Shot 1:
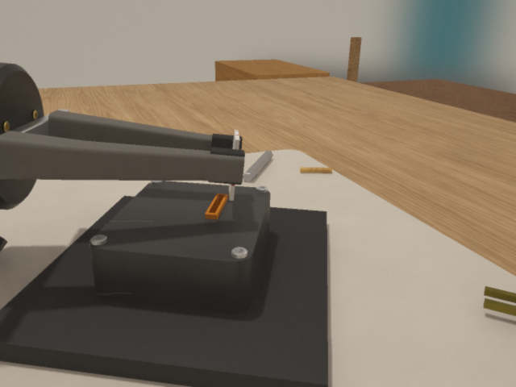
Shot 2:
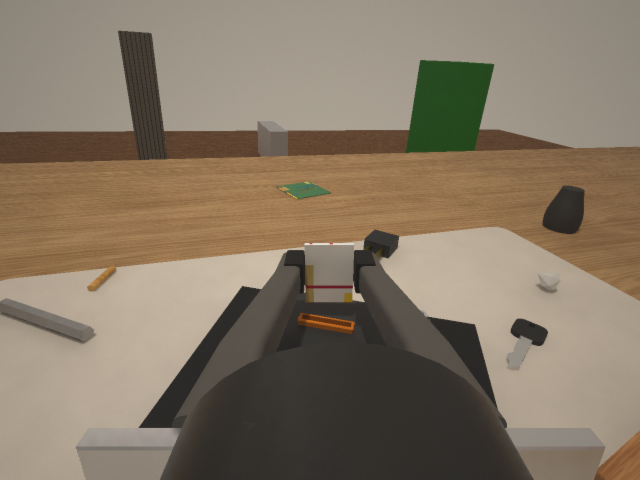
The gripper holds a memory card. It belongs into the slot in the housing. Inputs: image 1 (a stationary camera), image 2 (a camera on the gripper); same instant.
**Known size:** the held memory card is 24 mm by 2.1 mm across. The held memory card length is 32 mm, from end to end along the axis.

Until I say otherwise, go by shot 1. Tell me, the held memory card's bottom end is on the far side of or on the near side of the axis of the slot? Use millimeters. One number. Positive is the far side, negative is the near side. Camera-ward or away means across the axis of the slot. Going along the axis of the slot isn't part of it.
-1.1
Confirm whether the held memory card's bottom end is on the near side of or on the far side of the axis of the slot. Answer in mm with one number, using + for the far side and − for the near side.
-1.1
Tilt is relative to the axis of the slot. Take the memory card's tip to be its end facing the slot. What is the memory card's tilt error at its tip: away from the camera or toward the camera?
The tip is off by 3.1° toward the camera.
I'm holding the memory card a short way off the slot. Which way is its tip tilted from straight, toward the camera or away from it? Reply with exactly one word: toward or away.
toward
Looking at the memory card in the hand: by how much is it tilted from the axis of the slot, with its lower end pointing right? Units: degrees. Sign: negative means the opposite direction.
-5.4
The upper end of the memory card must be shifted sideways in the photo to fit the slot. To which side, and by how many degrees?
Left, 5.4°
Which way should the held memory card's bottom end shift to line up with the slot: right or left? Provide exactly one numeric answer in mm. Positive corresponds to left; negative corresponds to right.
7.6
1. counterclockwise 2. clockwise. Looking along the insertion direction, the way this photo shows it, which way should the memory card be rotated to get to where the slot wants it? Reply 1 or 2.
2
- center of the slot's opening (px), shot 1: x=216, y=203
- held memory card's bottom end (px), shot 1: x=231, y=193
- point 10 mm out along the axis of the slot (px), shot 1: x=216, y=186
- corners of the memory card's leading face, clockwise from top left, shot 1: x=228, y=186, x=232, y=186, x=233, y=200, x=229, y=200
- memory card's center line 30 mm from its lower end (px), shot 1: x=236, y=138
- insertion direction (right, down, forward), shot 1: [-0.02, 0.93, 0.37]
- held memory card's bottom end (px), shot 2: x=328, y=301
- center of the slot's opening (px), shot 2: x=326, y=320
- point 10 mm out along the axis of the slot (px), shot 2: x=327, y=304
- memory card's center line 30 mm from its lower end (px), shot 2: x=329, y=247
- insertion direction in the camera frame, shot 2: [-0.05, 0.90, 0.44]
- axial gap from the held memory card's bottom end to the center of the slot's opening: 6.4 mm
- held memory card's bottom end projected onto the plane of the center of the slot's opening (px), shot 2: x=328, y=311
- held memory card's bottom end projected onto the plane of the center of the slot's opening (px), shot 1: x=231, y=204
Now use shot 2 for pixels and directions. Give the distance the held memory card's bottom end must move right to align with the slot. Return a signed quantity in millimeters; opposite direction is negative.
-0.6
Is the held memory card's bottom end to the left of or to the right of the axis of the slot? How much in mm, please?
right, 0.6 mm
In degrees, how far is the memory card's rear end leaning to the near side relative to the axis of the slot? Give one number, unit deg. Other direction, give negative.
-5.2
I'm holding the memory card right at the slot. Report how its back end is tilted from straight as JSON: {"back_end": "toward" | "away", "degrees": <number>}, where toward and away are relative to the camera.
{"back_end": "away", "degrees": 5.2}
